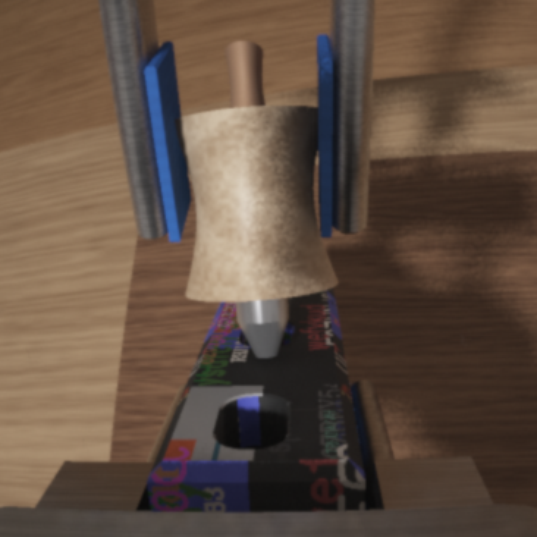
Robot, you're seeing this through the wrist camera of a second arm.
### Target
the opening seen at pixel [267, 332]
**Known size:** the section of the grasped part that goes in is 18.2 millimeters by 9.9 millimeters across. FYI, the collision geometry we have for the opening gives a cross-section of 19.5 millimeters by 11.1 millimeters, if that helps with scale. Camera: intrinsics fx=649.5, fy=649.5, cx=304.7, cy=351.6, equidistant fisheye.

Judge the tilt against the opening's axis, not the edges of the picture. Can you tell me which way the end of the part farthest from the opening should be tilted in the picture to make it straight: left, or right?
Right

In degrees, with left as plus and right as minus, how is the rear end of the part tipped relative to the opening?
+2°

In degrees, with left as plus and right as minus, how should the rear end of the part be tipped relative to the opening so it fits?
-2°

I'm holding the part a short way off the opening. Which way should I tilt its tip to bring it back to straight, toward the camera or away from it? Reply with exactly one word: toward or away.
away

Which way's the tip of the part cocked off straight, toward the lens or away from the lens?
Toward

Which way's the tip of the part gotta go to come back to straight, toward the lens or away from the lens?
Away

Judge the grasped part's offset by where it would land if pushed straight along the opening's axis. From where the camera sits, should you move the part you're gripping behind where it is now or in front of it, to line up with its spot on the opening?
Behind

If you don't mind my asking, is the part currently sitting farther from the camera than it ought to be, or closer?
closer
